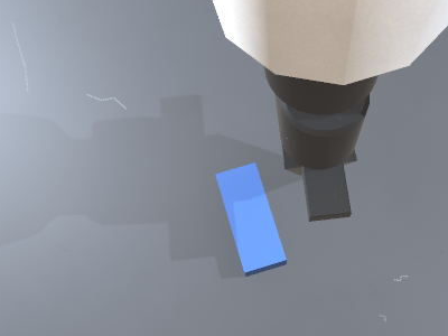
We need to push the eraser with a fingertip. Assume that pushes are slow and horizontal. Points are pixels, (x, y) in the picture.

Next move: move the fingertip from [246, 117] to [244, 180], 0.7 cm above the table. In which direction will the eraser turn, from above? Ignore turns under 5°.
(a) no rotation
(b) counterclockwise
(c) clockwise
a
